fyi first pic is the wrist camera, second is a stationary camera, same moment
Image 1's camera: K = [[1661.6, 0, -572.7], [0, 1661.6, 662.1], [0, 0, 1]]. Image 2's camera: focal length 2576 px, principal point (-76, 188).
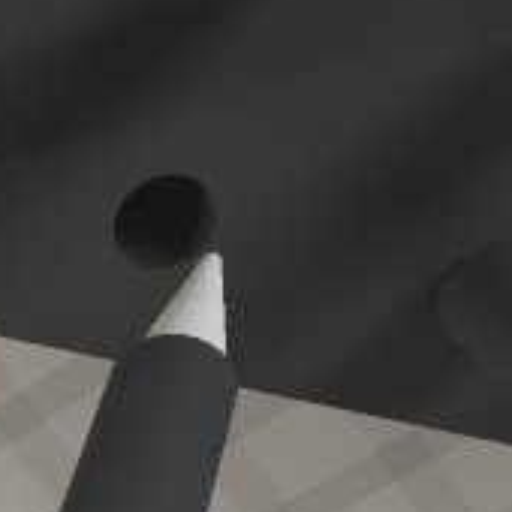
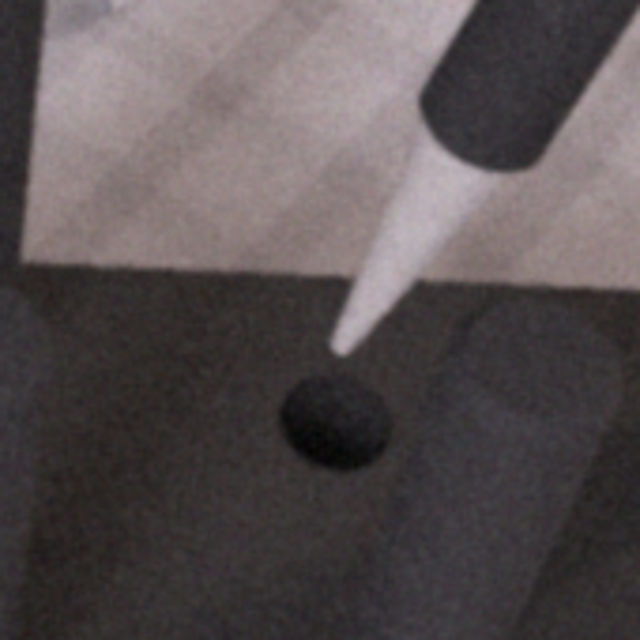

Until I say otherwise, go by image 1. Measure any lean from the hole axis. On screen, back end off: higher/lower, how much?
Lower, 9°

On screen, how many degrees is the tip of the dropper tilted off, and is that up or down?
9°, up

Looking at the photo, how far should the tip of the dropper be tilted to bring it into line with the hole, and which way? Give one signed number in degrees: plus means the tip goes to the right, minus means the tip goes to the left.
-19°

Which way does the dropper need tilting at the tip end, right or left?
Left

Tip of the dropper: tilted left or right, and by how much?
Right by 19°

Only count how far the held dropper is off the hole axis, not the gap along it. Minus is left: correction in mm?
-1.6 mm
